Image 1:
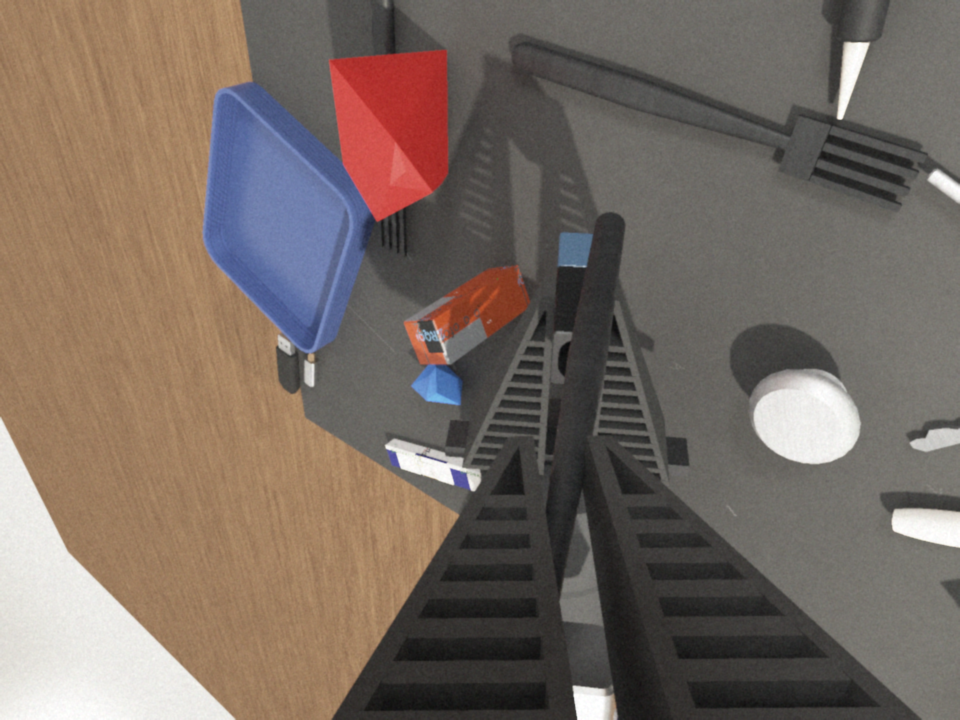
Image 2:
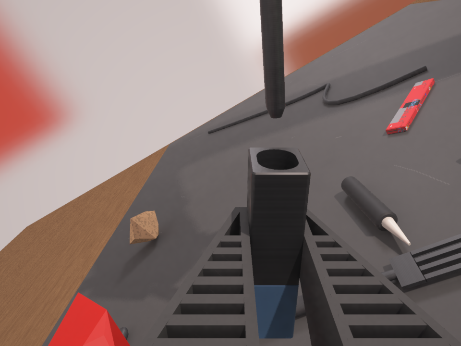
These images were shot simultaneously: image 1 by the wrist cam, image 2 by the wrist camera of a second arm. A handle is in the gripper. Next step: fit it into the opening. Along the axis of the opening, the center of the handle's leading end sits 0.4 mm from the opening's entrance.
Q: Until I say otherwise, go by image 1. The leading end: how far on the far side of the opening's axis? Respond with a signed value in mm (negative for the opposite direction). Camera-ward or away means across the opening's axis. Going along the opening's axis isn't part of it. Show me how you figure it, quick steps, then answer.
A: Image 1: leading end at [610, 224], opening at [577, 360]
Image 2: leading end at [275, 115], opening at [277, 158]
Let g be the gap along the axis, d the offset away from image 1's camera, and s the offset to the right in image 1
s ≈ 8.7 mm
In image 1 it looks -33.3 mm out along the axis: 0.61 g + 0.79 d - 0.03 s = -33.3
In image 2 it looks 16.5 mm out along the axis: 0.93 g - 0.36 d + 0.09 s = 16.5
Solving: g = 0.5 mm, d = -42.2 mm
Answer: -42.2
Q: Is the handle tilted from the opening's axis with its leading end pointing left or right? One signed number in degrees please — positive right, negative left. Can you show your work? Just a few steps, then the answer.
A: Leading end at [610, 224]
50 mm back along its center line: [589, 348]
If it were straight, that would be at [616, 347]
The difference has a component of 27.3 px left
At about 5.35 px/mm, that's 27.3 / 5.35 = 5.1 mm
Its back end leans asin(5.1 / 50) = 6° that way, so its leading end points right
Answer: 6
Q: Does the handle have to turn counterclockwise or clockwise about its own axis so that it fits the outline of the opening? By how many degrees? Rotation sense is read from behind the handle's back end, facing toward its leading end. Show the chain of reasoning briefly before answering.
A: Across its leading end, its midline runs from [602, 223] to [619, 225]
Matched to the opening, that would run from [602, 223] to [619, 225]
So it's rolled about 0°
Answer: 0°
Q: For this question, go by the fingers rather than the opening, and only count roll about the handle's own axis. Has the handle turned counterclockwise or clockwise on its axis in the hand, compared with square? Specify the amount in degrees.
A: 1° counterclockwise
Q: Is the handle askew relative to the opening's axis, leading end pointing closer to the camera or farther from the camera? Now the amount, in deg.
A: 1° closer
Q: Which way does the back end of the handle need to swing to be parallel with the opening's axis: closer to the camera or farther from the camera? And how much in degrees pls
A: 1° closer
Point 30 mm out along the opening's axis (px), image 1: [575, 434]
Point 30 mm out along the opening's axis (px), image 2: [284, 41]
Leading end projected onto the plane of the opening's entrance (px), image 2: [275, 116]
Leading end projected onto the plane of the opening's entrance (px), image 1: [610, 224]
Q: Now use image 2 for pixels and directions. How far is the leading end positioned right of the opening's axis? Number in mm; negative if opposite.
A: -1.2
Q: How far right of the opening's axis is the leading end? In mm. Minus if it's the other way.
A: -1.2
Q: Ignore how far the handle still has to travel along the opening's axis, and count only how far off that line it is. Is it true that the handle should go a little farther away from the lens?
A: No
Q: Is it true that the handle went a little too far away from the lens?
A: Yes
